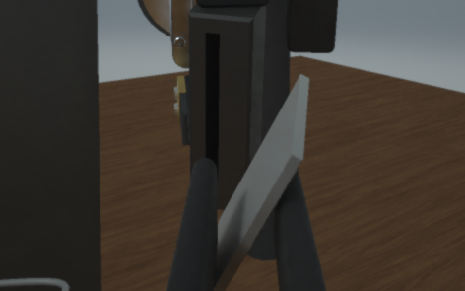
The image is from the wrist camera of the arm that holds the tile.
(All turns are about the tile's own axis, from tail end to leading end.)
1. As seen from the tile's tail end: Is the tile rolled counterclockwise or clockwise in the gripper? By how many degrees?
clockwise, 26°
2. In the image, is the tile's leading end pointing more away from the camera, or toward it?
away
